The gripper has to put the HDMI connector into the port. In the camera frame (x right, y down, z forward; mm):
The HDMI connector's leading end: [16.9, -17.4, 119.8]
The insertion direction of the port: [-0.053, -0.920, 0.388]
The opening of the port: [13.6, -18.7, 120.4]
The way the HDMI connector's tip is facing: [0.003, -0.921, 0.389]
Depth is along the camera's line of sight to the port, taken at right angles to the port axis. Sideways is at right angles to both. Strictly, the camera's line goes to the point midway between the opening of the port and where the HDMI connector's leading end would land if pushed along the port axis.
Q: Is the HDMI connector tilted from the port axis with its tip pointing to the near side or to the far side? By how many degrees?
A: Far side, 1 degree
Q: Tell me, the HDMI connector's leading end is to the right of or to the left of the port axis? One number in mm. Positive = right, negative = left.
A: 3
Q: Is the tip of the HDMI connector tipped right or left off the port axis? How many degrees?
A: Right, 3 degrees
